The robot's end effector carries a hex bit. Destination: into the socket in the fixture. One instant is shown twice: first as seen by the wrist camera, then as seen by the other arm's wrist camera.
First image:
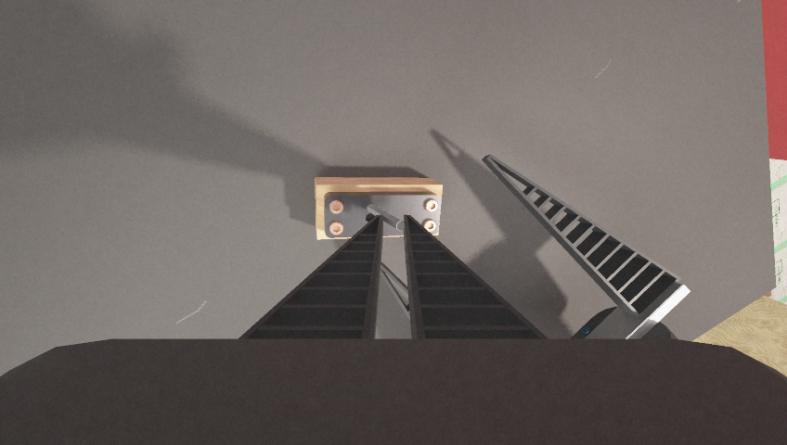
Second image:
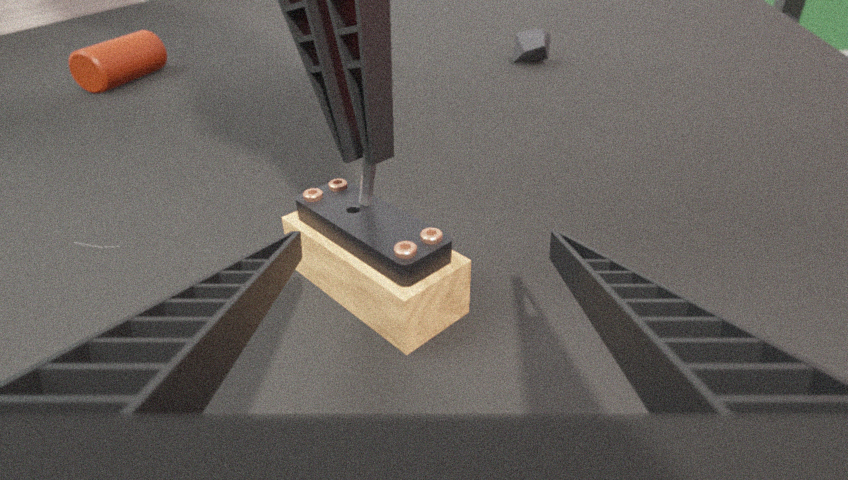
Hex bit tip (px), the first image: [370, 207]
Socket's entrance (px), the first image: [370, 217]
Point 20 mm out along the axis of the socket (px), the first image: [378, 230]
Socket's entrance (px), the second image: [353, 209]
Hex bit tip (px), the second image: [365, 202]
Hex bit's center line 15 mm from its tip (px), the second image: [369, 167]
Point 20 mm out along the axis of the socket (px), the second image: [348, 155]
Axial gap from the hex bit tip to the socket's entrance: 0.0006 m
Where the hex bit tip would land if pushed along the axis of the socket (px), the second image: [365, 204]
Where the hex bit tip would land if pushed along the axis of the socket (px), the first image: [370, 207]

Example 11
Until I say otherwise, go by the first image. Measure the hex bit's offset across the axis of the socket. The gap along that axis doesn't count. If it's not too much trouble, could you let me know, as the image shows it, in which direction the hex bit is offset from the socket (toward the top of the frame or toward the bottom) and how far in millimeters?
Toward the top of the frame, 5.3 mm

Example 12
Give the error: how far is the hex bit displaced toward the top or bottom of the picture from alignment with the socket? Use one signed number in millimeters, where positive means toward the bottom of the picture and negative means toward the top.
-5.3 mm

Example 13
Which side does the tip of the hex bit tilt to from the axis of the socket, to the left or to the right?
Left

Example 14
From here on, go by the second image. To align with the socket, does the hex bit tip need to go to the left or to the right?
Left
